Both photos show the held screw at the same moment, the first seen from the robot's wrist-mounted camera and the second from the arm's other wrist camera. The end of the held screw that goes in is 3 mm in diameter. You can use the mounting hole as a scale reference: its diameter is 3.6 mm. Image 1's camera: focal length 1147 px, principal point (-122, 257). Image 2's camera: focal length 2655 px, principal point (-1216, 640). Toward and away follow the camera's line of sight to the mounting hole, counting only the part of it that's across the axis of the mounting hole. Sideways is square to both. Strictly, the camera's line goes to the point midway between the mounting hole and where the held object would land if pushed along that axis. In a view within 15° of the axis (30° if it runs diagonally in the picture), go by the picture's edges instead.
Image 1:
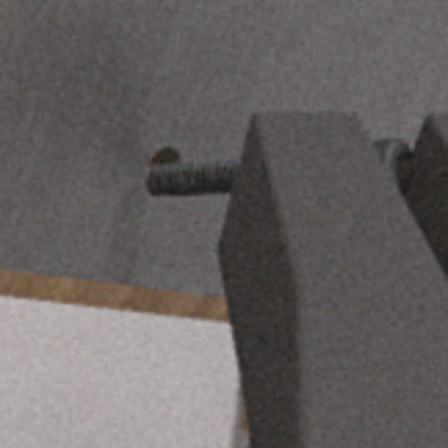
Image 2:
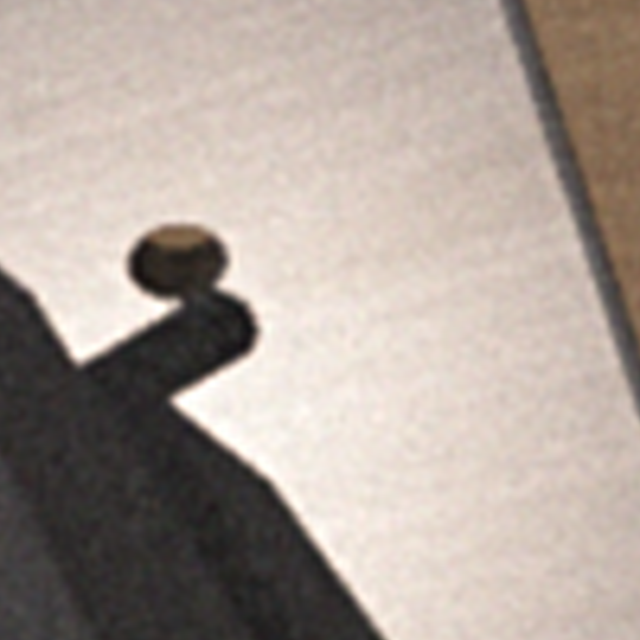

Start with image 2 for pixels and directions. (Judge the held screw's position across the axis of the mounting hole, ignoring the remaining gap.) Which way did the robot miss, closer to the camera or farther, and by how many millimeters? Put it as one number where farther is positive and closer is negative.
+1.5 mm
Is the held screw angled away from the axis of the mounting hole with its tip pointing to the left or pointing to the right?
Right
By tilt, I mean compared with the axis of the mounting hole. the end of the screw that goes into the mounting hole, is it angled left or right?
right
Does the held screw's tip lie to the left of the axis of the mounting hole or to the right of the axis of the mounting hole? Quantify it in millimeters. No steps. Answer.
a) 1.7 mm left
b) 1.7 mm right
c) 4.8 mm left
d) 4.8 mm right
b
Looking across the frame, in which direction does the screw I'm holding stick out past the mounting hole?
To the right.
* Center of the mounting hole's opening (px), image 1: (164, 164)
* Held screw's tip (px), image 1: (153, 181)
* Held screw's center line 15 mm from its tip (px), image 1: (308, 173)
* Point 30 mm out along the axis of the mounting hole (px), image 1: (387, 320)
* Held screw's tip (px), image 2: (225, 324)
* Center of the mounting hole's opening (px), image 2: (177, 263)
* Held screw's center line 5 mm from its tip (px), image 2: (144, 371)
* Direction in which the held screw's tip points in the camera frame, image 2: [0.82, -0.39, 0.41]
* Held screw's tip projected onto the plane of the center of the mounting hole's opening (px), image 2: (226, 295)
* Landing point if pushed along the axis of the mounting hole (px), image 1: (142, 173)
